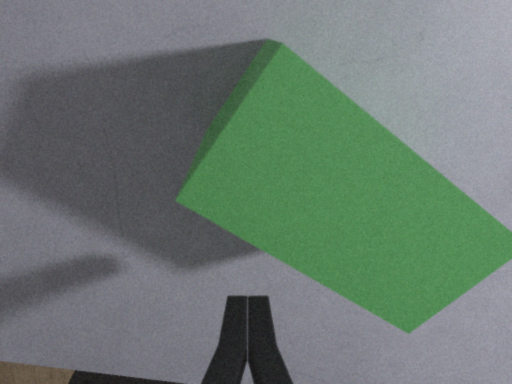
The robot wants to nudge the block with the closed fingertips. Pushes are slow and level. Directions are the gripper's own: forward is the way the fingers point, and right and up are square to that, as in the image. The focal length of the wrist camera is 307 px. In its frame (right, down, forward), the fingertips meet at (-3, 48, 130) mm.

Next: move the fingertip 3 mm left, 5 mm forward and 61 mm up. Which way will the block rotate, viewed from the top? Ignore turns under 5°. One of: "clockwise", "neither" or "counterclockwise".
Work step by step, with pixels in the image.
The push goes from (247, 305) to (241, 171).
In the image, it goes mostly up.
The center of mass is at (333, 176). Projected to the push's height, it's at (348, 202).
The push's line passes left of the center of mass.
Pushing up, left of the center of mass, turns it clockwise.
Answer: clockwise

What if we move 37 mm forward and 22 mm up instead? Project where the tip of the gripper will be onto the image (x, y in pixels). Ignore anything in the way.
(248, 212)

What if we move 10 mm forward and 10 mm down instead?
(247, 301)

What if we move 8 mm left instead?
(228, 305)

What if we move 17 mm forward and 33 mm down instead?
(247, 317)

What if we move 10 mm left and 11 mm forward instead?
(225, 285)

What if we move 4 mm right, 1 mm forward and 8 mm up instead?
(258, 290)

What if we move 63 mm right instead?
(395, 305)

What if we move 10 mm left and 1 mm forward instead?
(225, 302)
